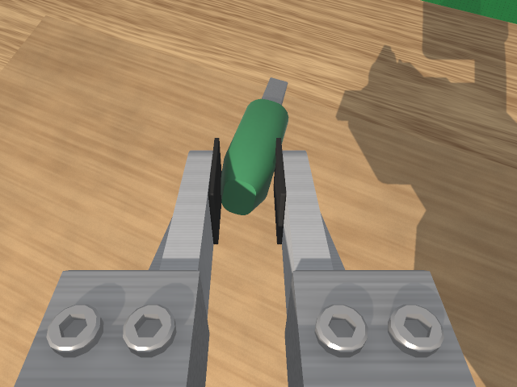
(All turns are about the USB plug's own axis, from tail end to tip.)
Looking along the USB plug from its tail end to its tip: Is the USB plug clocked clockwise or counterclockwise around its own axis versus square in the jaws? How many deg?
10.1 degrees clockwise
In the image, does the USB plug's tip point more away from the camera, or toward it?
Away
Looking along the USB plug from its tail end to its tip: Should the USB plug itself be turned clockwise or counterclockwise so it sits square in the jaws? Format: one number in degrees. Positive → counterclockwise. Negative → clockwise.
10.1
